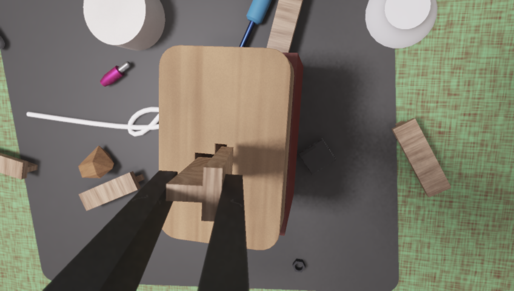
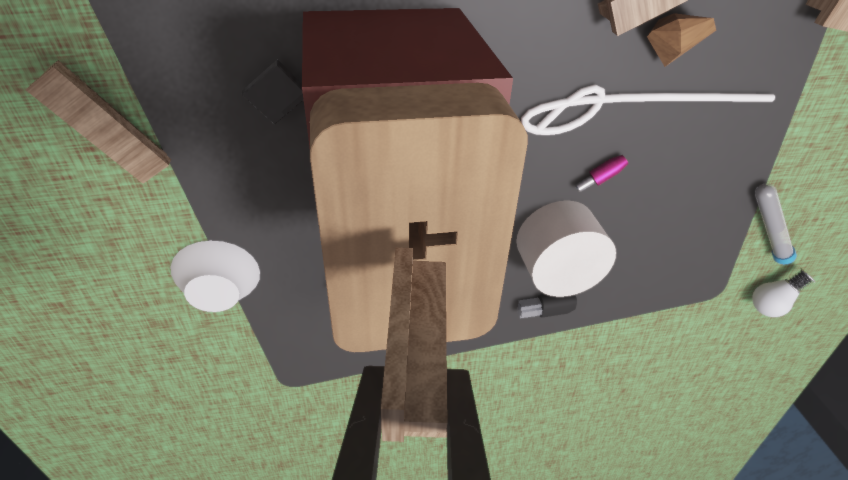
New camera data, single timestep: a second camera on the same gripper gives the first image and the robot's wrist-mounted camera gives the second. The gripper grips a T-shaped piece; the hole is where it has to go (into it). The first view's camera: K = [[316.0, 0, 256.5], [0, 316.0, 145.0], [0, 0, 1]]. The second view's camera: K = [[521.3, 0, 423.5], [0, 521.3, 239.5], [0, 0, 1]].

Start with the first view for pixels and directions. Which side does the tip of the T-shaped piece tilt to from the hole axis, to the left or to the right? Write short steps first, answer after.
Tip at [215, 163]
50 mm back along its center line: [197, 188]
If it were straight, that would be at [168, 194]
The difference has a component of 28.5 px to the right
At about 2.9 px/mm, that's 28.5 / 2.9 = 9.8 mm
Its tail end leans asin(9.8 / 50) = 11° that way, so its tip points to the left
Answer: Left
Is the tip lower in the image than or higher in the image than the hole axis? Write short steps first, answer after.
Tip at [215, 163], hole at [210, 159]
Gap along the axis ≈ 11.6 mm
Pushed straight in, it lands at [222, 158]
Its miss has a component of 1.3 px toward the top of the picture
Scale that way ≈ 1.89 px/mm
Offset = 1.3 / 1.89 = 0.7 mm
Answer: Higher
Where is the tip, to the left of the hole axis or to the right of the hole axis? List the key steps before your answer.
Tip at [215, 163], hole at [210, 159]
Gap along the axis ≈ 11.6 mm
Pushed straight in, it lands at [222, 158]
Its miss has a component of 11.9 px to the right
Scale that way ≈ 1.85 px/mm
Offset = 11.9 / 1.85 = 6.4 mm
Answer: Right
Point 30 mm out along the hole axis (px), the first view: [187, 173]
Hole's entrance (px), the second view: [432, 240]
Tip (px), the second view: [420, 266]
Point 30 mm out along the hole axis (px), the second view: [450, 301]
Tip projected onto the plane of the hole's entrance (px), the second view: [414, 244]
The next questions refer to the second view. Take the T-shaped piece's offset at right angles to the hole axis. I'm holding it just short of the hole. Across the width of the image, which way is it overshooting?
To the left.
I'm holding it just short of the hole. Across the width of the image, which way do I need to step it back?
To the right.
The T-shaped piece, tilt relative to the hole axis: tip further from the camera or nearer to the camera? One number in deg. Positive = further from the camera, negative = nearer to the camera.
-1
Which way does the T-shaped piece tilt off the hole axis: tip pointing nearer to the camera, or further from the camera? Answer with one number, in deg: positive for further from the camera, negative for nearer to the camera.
-1
